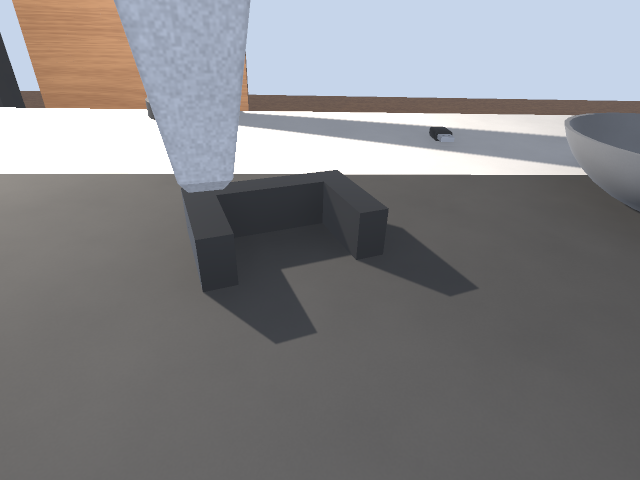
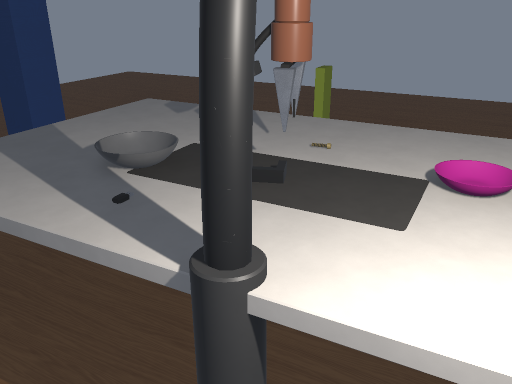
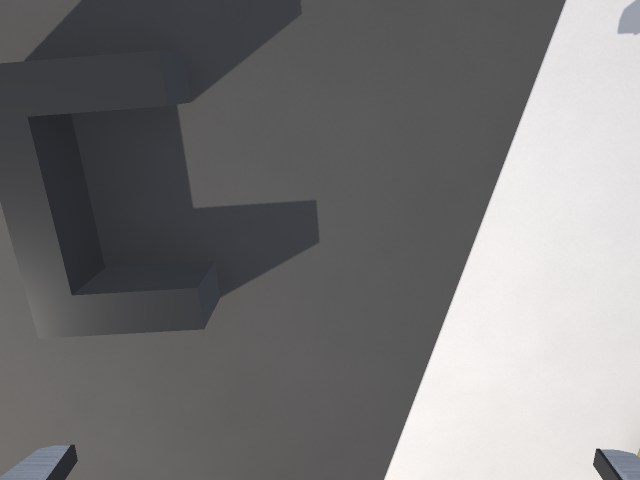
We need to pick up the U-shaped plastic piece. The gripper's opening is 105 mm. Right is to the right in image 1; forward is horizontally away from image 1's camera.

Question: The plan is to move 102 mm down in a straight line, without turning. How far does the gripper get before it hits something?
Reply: About 58 mm
